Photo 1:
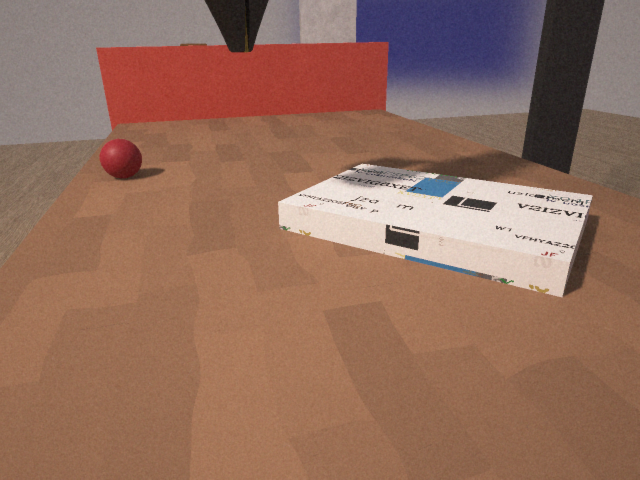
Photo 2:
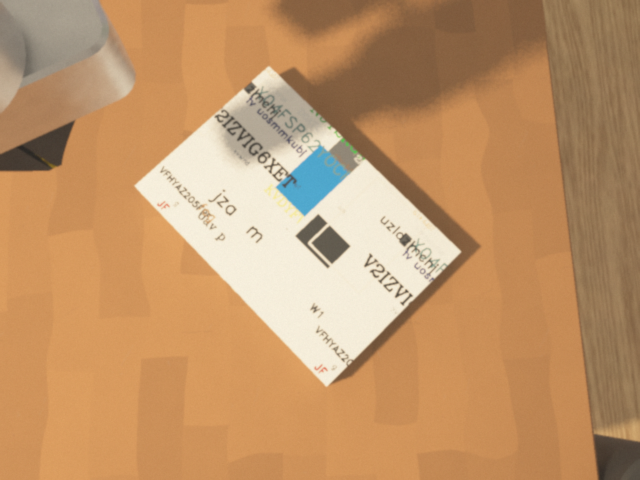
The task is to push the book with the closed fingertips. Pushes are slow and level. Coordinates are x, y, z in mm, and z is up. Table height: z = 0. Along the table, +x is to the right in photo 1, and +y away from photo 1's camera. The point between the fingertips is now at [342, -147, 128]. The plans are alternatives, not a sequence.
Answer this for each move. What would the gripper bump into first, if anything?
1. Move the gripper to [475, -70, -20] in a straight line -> The book
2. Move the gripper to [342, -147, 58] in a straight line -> Nothing
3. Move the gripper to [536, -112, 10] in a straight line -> The book
